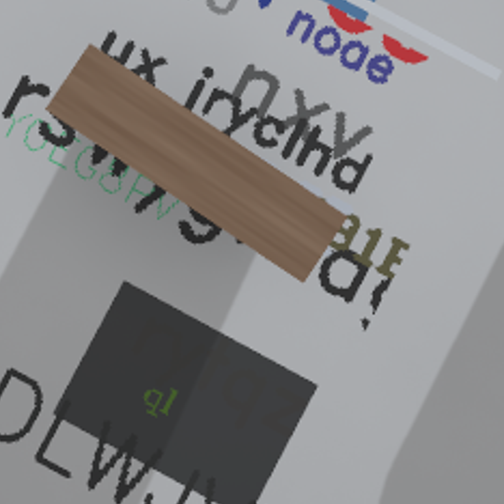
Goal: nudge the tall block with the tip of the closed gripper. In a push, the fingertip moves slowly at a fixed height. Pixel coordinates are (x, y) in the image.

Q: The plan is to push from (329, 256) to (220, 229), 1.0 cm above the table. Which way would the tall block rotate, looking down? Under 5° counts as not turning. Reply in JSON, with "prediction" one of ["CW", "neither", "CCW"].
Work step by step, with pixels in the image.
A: In the image, it goes mostly left.
The center of mass is at (187, 162). Projected to the push's height, it's at (182, 162).
The push's line passes below the center of mass.
Pushing left, below the center of mass, turns it clockwise.
Answer: {"prediction": "CW"}
